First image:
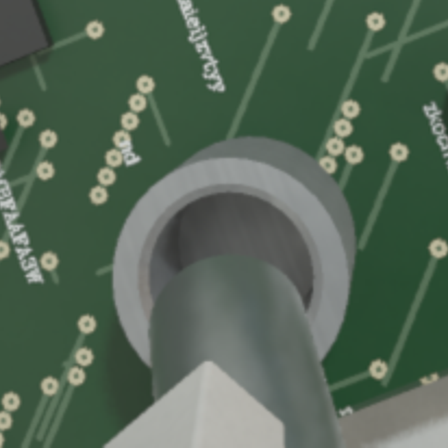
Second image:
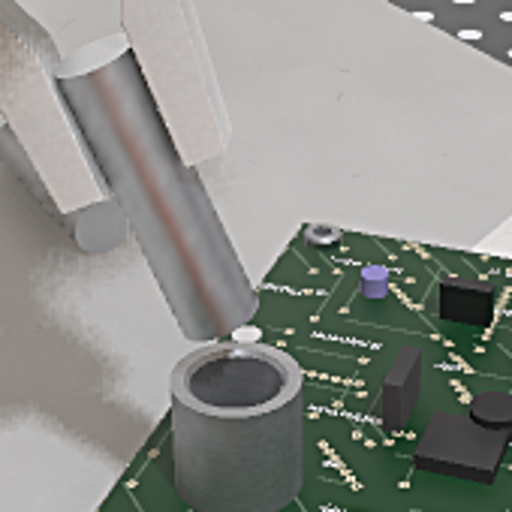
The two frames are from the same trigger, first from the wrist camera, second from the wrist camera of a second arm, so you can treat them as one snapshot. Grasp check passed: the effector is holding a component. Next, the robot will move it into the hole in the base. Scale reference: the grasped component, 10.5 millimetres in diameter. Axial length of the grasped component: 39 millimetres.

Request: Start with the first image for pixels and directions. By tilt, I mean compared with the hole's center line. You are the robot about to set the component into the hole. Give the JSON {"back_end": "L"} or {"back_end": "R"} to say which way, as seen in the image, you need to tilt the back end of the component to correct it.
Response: {"back_end": "L"}
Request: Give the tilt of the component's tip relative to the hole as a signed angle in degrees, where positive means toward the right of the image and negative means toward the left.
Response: -12°
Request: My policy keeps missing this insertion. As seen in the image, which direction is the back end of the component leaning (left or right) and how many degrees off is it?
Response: Right, 12 degrees
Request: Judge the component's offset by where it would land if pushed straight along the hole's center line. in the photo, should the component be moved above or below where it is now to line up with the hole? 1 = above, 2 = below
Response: 1
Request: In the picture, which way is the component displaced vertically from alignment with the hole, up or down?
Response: Down
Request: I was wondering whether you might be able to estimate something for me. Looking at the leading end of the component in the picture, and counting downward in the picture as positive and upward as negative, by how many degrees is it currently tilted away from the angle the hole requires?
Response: -17°
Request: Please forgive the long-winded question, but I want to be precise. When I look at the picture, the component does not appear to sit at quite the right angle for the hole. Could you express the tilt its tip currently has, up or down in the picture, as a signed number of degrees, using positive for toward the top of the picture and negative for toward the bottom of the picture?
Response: +17°
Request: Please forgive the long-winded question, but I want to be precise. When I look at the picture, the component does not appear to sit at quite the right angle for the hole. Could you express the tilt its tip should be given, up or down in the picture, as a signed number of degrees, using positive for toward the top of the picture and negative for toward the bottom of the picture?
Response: -17°
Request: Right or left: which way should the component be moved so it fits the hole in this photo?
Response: left
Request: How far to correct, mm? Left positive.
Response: 0.9 mm
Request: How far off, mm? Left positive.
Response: -0.9 mm
